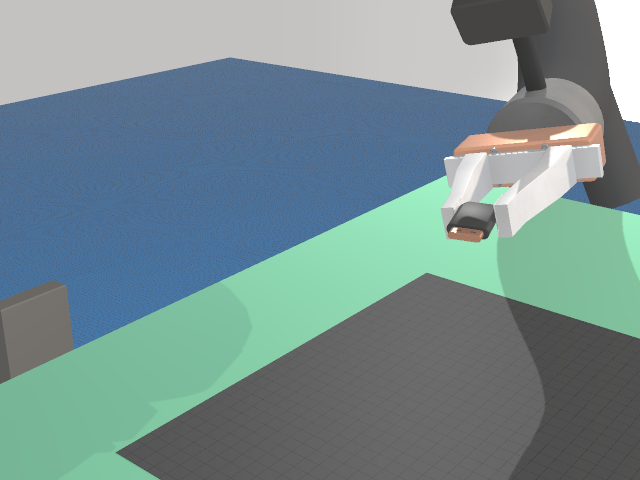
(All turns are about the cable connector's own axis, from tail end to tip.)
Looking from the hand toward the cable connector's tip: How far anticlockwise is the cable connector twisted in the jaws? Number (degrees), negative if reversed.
+13

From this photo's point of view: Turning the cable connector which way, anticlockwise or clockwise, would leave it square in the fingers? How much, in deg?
Anticlockwise, 13 degrees
